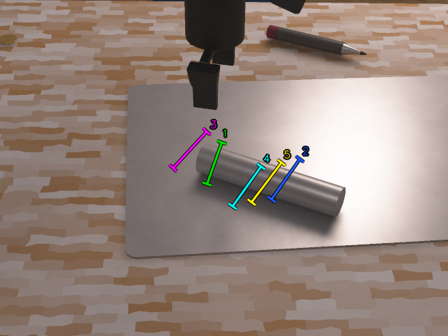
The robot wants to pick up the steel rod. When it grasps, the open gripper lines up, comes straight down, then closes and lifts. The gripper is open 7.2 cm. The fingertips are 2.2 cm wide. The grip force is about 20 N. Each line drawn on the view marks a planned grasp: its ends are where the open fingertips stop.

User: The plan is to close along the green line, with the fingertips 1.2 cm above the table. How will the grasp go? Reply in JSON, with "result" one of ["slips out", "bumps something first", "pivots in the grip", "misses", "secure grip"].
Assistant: {"result": "pivots in the grip"}
